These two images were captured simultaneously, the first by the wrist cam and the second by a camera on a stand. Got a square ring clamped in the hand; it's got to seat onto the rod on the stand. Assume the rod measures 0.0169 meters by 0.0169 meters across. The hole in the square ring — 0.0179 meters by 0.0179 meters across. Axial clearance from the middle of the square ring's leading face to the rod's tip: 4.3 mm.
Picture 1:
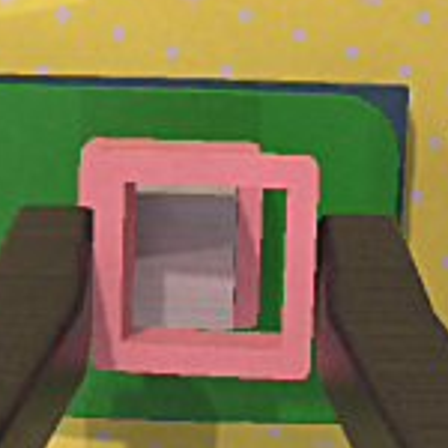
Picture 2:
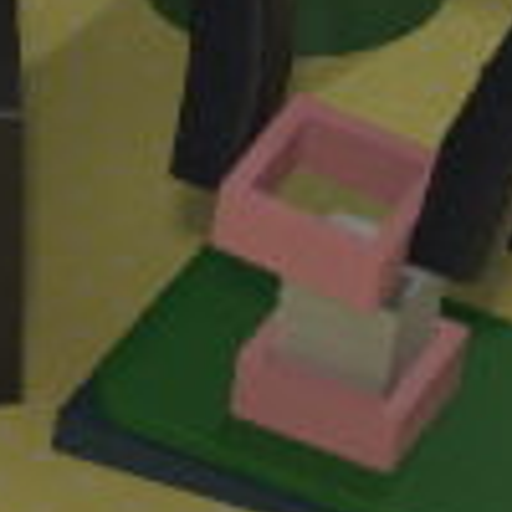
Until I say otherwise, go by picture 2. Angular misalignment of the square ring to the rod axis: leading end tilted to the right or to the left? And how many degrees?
Left, 3°

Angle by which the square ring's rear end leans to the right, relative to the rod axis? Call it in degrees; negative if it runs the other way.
+3
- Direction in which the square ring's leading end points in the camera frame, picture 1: [0.05, -0.06, 1.00]
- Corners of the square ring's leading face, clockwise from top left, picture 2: [286, 143], [448, 213], [371, 317], [206, 244]
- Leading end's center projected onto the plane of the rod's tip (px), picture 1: [209, 247]
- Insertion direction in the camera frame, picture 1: [-0.02, -0.15, 0.99]
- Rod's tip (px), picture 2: [366, 261]
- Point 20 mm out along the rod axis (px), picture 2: [385, 138]
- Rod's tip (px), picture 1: [165, 261]
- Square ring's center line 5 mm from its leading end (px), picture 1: [206, 261]

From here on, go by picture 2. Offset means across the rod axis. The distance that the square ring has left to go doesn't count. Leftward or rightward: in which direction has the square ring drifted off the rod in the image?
Leftward

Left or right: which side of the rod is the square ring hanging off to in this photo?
left
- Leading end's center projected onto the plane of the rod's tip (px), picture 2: [324, 254]
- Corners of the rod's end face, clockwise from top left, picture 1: [97, 191], [236, 195], [232, 329], [96, 325]

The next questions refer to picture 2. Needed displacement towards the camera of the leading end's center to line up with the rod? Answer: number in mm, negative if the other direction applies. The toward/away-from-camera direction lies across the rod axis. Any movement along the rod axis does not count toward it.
0.0
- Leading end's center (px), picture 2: [328, 228]
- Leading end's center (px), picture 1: [209, 255]
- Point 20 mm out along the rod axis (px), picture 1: [157, 304]
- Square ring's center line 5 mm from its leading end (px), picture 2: [334, 201]

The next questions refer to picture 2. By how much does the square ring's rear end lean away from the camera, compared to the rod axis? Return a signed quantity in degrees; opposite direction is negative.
-6

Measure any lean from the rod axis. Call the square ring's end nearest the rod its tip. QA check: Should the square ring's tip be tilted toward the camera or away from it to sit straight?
The tip should be tilted 6° toward the camera.
